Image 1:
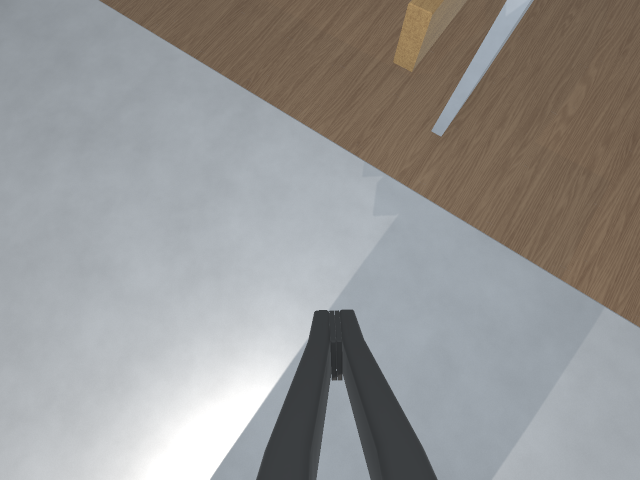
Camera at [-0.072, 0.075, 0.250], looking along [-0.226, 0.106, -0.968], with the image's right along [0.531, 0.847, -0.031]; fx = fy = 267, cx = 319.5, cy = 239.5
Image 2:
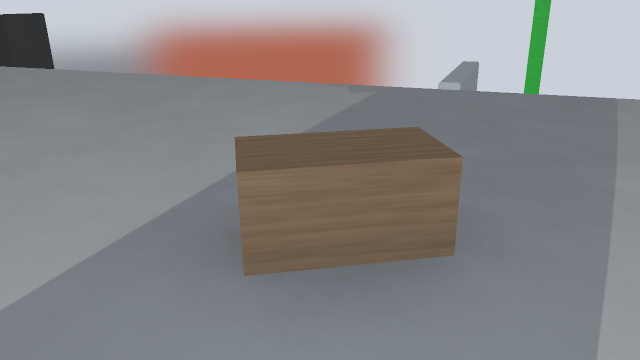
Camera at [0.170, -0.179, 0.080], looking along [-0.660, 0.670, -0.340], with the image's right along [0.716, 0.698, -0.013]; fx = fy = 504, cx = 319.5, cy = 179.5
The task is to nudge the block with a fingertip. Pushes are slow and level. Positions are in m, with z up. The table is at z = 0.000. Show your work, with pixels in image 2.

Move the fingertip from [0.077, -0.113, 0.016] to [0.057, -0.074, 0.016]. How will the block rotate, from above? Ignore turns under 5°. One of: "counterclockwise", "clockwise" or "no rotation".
Center of mass: [339, 193]
Path: [244, 269] to [300, 204]
Looking along the push, its line passes 0.011 m left of the center of mass.
Pushing on the left turns it clockwise.
Answer: clockwise
